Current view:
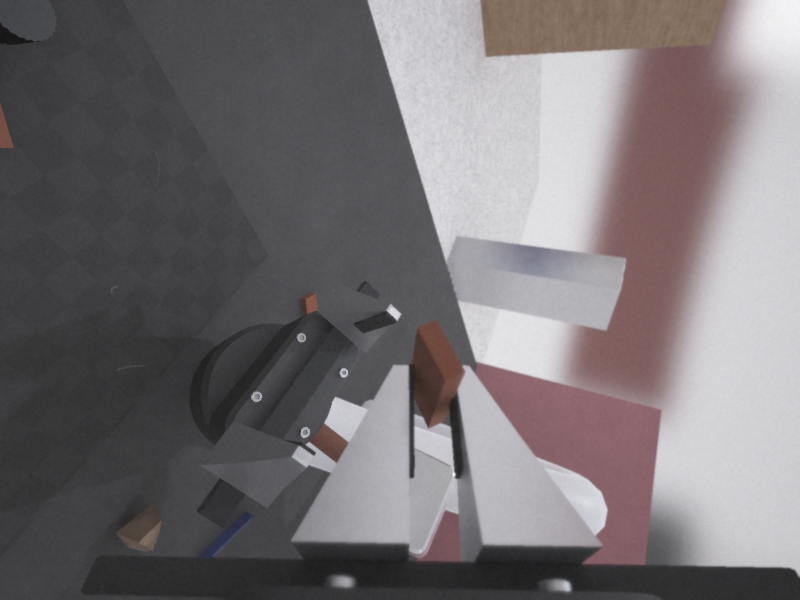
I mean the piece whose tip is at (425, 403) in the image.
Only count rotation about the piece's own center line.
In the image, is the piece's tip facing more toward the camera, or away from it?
away

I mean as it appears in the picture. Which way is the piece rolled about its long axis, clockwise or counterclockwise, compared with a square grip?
counterclockwise

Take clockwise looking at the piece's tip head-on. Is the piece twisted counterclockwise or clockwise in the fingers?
clockwise
